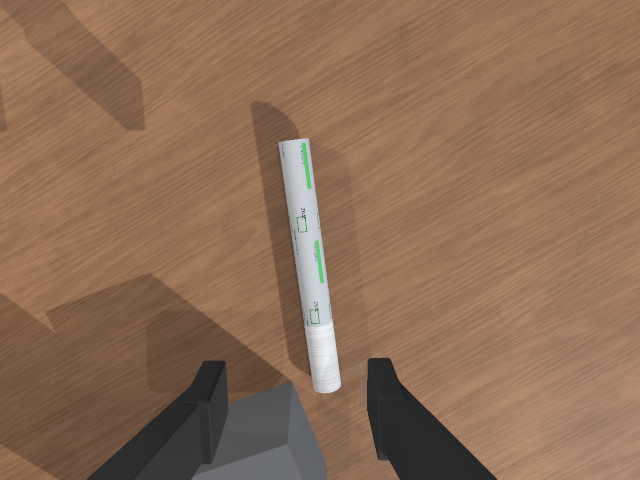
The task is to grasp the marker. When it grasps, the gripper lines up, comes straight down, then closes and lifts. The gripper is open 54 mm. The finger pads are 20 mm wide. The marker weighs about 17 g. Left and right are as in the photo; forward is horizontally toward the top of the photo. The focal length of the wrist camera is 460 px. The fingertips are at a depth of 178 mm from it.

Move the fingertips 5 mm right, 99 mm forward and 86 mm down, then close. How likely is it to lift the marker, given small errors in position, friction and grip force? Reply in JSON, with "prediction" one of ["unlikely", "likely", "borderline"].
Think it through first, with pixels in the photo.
Open fingertips: (258, 133) and (359, 132)
Their height above the table: 3 mm
Way in: clear.
The fingers overlap it by 13 mm from their tips.
Width at the pads: 15 mm
Once gripped, the pads press on it head-on.
Weight: about 17 g
Center of mass: (311, 270), 69 mm horizontally from the middle of where it's gripped
The pads can hold that.
Answer: {"prediction": "likely"}

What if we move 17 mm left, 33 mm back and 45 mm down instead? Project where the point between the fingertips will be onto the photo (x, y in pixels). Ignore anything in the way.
(267, 402)

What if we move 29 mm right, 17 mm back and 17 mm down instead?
(366, 403)

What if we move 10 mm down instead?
(298, 373)

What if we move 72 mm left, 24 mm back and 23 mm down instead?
(138, 411)
